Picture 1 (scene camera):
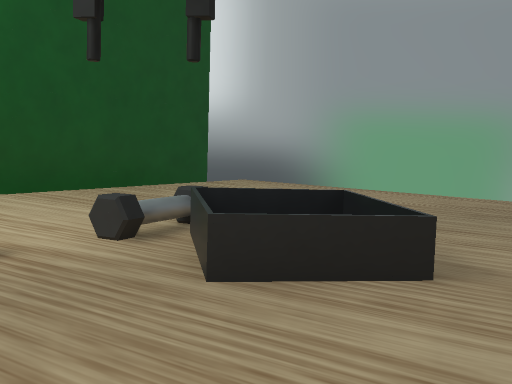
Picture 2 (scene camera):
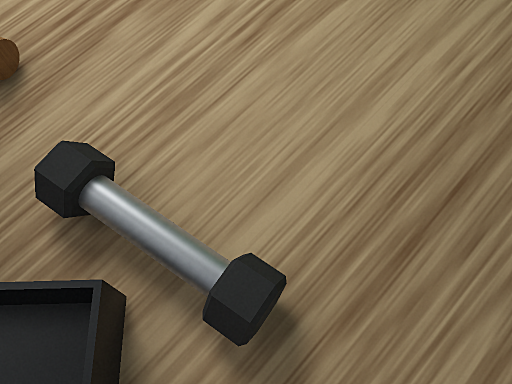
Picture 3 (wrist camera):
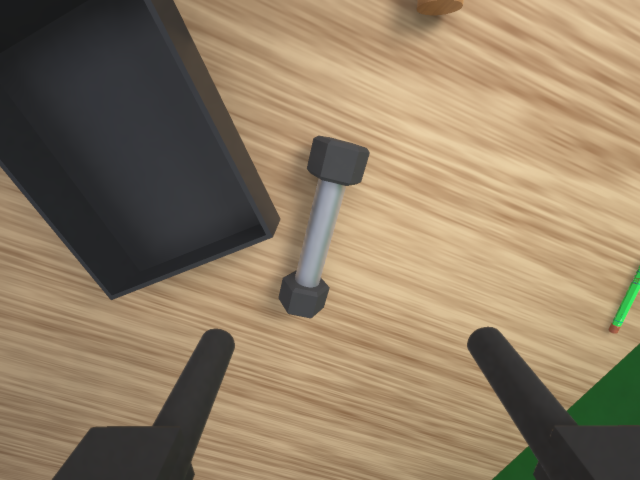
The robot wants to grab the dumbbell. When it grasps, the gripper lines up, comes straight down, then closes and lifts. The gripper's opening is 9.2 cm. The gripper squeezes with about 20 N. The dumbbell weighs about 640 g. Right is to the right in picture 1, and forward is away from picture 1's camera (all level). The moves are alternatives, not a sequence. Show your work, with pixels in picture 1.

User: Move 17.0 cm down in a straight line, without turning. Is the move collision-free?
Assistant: Path of the gripper's tip: [142, 61] to [140, 231]
Height above the table: 16.9 cm to -0.1 cm
After 12.3 cm, a finger hits the tray at [192, 187].
Answer: No

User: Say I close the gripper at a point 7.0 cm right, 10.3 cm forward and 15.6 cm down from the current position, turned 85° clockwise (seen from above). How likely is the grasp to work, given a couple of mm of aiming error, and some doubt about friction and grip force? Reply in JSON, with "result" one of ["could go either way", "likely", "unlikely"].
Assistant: Open fingertips: [208, 213] and [223, 204]
Their height above the table: 1.2 cm
Way in: a finger hits the dumbbell at [201, 194].
Answer: {"result": "unlikely"}
